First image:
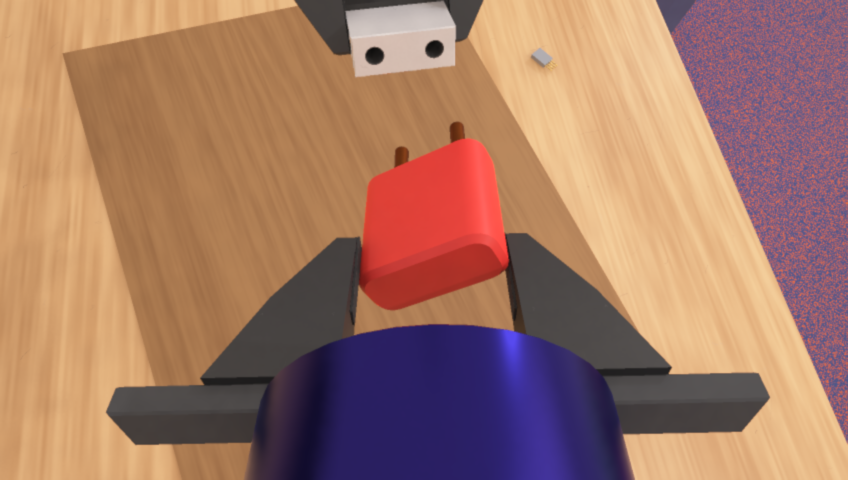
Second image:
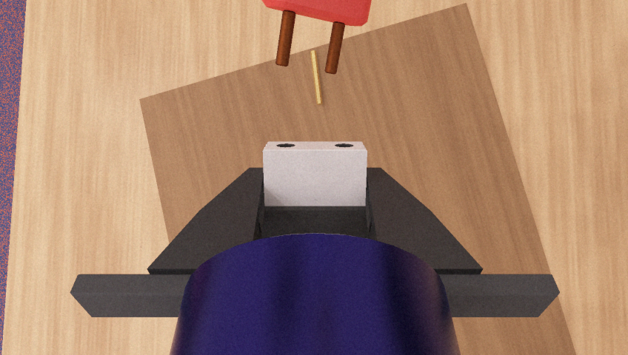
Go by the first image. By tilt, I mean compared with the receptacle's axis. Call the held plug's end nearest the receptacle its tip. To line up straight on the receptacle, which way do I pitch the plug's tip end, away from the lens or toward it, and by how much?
Toward the lens, 3°
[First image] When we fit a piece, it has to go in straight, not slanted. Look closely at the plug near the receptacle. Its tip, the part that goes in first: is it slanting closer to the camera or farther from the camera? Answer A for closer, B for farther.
B
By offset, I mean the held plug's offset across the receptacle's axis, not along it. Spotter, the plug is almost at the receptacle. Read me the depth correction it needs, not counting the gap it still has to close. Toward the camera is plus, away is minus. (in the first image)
+16.9 mm
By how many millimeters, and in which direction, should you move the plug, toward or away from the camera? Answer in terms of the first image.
16.9 mm toward the camera
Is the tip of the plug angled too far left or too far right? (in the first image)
Too far right
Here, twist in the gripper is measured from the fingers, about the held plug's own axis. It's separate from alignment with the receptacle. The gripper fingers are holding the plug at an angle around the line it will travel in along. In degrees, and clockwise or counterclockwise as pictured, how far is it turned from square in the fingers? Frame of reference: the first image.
26 degrees, counterclockwise
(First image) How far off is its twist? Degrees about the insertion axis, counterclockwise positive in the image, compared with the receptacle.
+26
